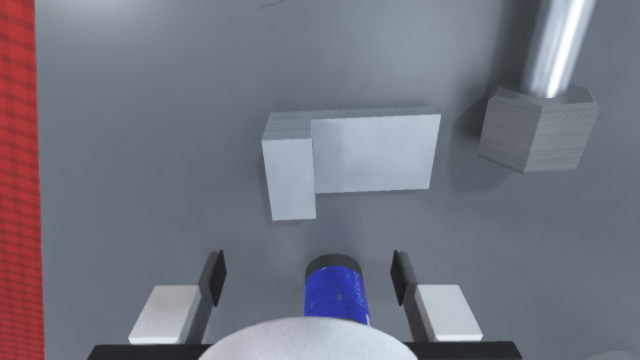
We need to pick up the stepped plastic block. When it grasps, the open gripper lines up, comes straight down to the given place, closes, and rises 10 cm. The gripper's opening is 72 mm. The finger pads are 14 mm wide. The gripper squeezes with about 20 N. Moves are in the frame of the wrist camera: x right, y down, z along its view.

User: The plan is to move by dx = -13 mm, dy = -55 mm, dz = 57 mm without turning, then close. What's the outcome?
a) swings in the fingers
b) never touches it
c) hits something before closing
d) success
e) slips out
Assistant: d

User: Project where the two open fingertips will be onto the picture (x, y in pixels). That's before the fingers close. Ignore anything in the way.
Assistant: [232, 146] and [350, 147]

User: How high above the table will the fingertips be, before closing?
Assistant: 32 mm
